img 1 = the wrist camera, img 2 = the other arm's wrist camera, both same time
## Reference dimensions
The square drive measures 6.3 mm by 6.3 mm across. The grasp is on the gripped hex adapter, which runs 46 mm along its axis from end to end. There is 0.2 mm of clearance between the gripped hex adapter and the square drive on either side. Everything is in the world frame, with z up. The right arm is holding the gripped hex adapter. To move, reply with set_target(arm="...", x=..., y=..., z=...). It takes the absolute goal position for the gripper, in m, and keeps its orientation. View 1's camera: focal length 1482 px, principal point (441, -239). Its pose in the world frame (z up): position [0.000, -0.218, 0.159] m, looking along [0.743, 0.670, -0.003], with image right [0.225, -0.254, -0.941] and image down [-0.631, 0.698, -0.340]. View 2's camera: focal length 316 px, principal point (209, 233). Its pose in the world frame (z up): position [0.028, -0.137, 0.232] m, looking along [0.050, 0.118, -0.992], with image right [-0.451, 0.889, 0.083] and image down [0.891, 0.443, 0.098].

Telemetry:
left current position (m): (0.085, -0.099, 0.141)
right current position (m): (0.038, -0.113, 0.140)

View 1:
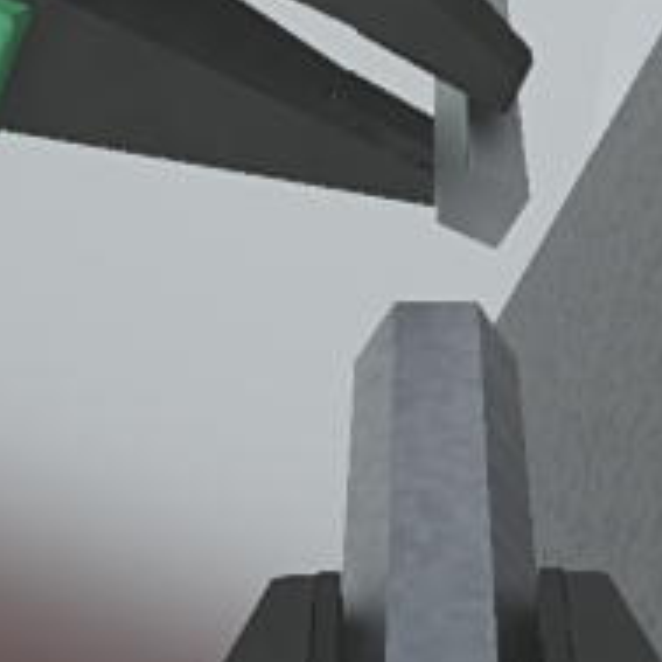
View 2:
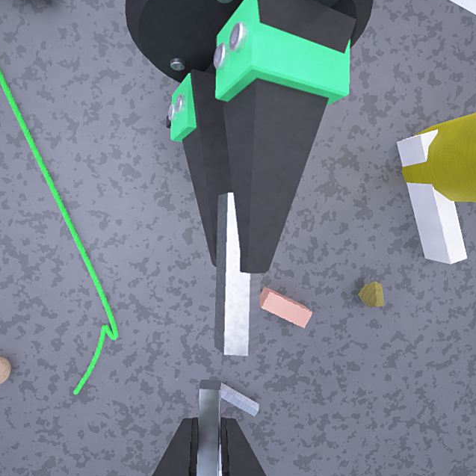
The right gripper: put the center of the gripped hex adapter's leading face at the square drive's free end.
set_target(arm="right", x=0.051, y=-0.115, z=0.139)
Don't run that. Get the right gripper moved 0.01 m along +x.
set_target(arm="right", x=0.048, y=-0.113, z=0.140)
